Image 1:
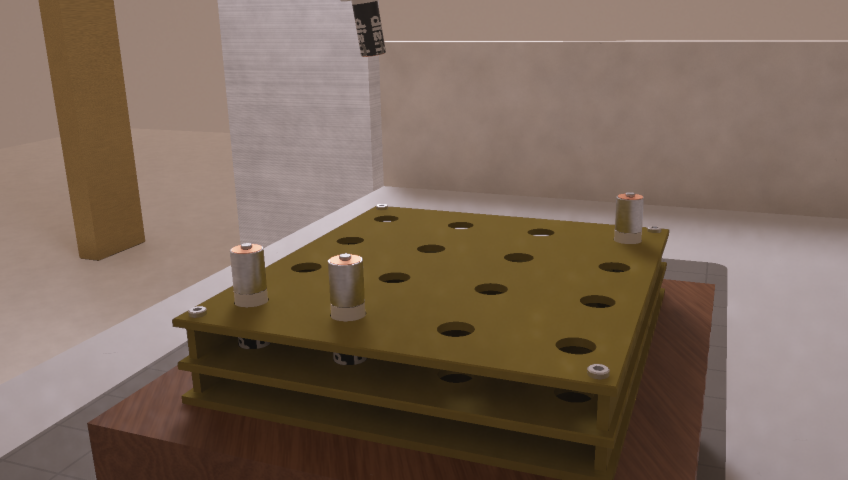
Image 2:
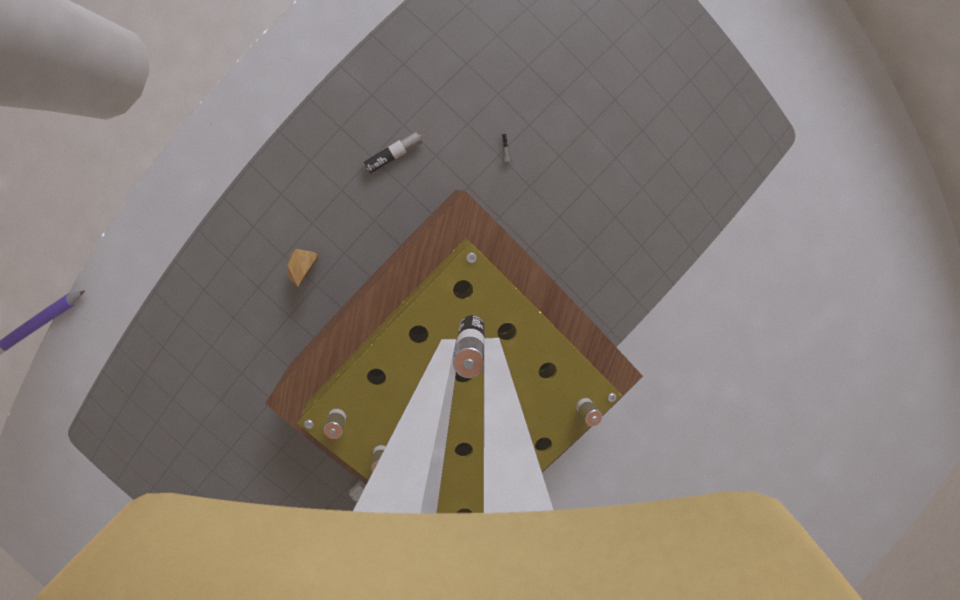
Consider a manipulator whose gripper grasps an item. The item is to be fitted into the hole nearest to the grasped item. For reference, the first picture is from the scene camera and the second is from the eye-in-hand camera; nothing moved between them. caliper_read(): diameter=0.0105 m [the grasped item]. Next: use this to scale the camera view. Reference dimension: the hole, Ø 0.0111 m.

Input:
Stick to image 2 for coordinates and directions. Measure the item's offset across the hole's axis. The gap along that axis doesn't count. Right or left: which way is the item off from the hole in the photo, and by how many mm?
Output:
Left, 3.3 mm

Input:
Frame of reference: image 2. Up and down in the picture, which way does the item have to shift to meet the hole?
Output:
Up

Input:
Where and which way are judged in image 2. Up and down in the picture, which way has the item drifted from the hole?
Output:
Down

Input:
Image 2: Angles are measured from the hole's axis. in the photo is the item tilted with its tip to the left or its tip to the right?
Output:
right
